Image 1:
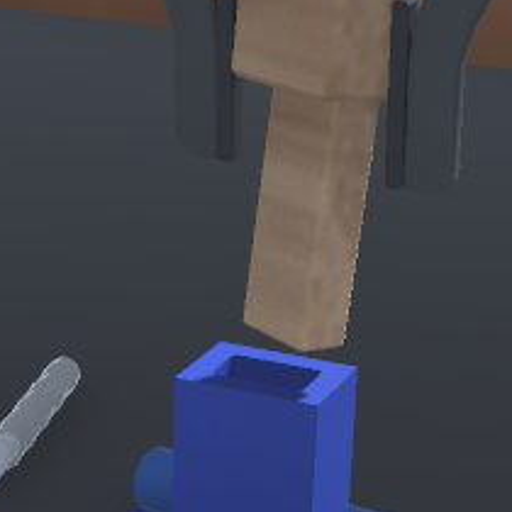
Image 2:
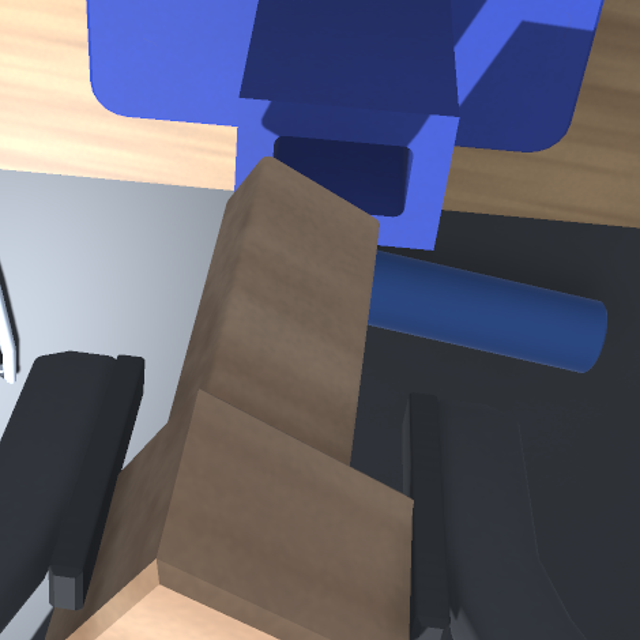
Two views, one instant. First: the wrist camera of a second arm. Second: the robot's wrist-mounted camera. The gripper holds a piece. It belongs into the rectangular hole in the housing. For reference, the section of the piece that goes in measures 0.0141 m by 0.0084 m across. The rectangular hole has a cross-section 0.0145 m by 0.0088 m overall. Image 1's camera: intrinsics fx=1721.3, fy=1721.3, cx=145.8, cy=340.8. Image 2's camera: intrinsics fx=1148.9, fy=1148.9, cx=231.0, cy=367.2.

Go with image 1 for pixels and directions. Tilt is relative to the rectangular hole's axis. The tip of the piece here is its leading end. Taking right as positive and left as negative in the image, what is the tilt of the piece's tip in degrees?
-4.9°
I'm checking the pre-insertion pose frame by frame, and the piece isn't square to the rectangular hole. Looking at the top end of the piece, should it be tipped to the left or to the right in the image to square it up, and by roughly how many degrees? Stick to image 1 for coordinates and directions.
To the left, about 4.9°
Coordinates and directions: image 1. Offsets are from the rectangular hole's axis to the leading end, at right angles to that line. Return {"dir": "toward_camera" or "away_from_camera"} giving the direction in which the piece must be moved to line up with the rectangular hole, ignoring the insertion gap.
{"dir": "away_from_camera"}
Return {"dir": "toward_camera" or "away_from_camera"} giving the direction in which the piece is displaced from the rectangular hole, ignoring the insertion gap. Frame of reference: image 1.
{"dir": "toward_camera"}
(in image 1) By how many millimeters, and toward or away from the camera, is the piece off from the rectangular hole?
0.9 mm toward the camera.
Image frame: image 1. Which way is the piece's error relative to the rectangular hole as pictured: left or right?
Right
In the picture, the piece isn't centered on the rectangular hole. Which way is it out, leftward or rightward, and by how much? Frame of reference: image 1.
Rightward, 3.4 mm
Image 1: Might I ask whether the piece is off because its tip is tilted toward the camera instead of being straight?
Yes
